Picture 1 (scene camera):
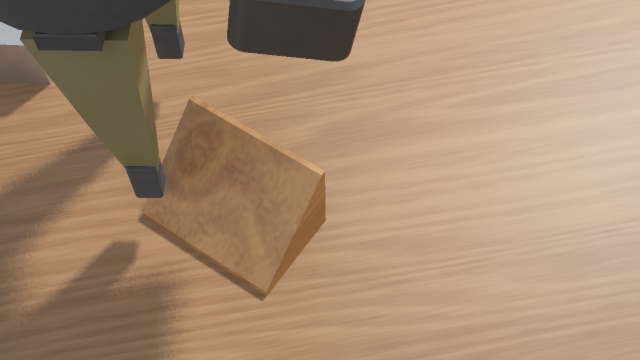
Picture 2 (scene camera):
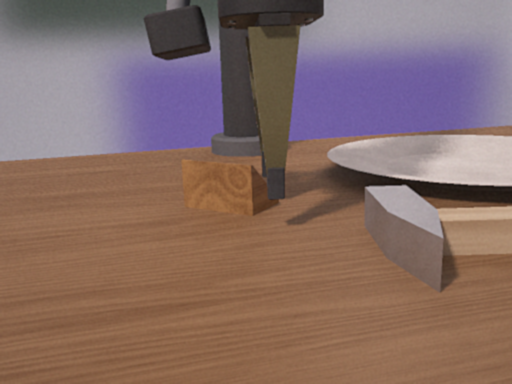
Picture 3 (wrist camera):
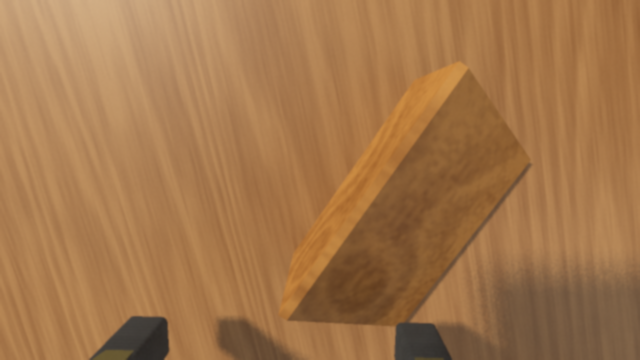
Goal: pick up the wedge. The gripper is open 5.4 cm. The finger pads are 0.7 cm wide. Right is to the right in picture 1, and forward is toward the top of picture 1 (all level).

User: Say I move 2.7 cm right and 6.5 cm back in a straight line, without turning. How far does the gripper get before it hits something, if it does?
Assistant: About 3.1 cm
